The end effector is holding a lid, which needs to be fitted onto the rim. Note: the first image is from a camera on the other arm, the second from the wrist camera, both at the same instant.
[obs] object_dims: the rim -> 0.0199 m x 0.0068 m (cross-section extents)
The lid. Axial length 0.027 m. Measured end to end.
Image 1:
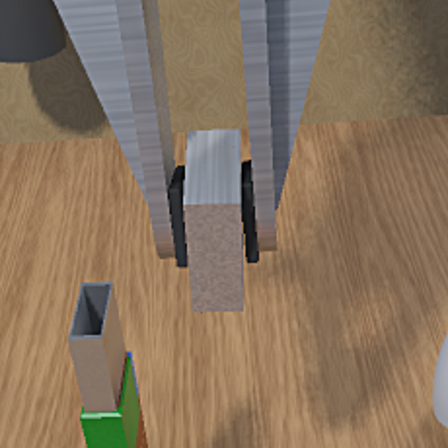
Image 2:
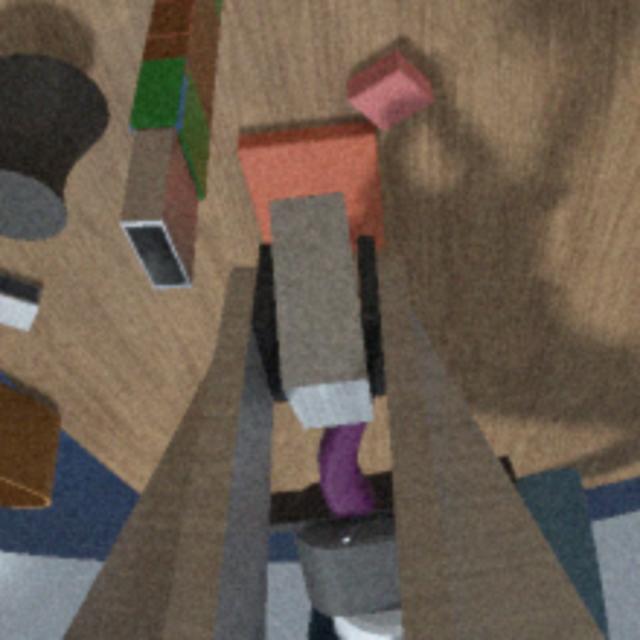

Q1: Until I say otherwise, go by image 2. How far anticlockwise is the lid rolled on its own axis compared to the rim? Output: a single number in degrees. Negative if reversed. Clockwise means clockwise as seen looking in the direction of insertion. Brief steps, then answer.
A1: Across its leading end, its midline runs from (280, 237) to (348, 229)
Matched to the rim, that would run from (280, 237) to (348, 229)
So it's rolled about 0°
Answer: 0

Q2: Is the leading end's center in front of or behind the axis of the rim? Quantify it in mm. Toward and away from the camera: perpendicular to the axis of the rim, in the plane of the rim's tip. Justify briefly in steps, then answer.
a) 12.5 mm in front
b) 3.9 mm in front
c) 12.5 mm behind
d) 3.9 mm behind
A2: Image 2: leading end at (314, 233), rim at (157, 257)
Image 1: leading end at (218, 274), rim at (91, 309)
Let g be the gap along the axis, d the offset away from image 2's camera, and s the offset to the right in image 2
s ≈ 24.4 mm
In image 2 it looks -6.1 mm out along the axis: 0.84 g + 0.54 d - 0.06 s = -6.1
In image 1 it looks 2.3 mm out along the axis: 0.82 g - 0.51 d - 0.25 s = 2.3
Solving: g = 2.5 mm, d = -12.5 mm
Answer: a

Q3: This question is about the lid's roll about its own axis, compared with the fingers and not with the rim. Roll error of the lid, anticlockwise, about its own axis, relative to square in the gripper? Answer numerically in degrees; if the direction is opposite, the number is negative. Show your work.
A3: Across its leading end, its midline runs from (280, 237) to (348, 229)
Square in the fingers, that would run from (280, 237) to (348, 229)
So it's rolled about 0°
Answer: 0

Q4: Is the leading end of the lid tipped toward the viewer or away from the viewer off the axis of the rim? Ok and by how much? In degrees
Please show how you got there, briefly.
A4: Leading end at (314, 233)
20 mm back along its center line: (327, 359)
If it were straight, that would be at (320, 352)
The difference has a component of 8.3 px away from the viewer
At about 3.28 px/mm, that's 8.3 / 3.28 = 2.5 mm
Its back end leans asin(2.5 / 20) = 7° that way, so its leading end points toward the viewer
Answer: 7° toward

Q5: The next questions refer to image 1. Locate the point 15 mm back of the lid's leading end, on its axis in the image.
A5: (215, 216)

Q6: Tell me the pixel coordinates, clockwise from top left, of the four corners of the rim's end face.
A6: (81, 282), (113, 281), (101, 338), (67, 339)

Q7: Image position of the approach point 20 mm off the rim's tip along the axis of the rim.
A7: (73, 224)

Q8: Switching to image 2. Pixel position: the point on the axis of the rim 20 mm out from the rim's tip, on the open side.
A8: (146, 366)

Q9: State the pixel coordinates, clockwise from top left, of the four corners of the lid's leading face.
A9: (268, 199), (343, 190), (353, 261), (290, 269)

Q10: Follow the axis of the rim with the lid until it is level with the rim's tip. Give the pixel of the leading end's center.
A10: (313, 219)

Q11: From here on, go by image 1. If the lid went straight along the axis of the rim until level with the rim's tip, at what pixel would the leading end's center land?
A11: (219, 284)
